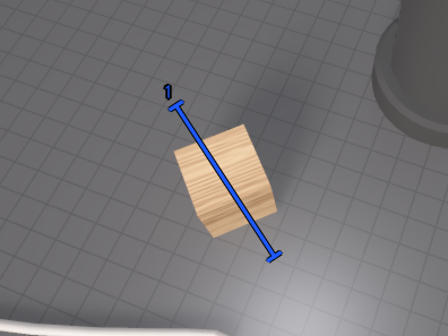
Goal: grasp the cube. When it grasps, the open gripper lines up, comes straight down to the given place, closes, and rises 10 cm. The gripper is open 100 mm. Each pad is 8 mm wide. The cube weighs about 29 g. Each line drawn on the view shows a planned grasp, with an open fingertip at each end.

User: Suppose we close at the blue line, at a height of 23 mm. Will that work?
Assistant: Yes
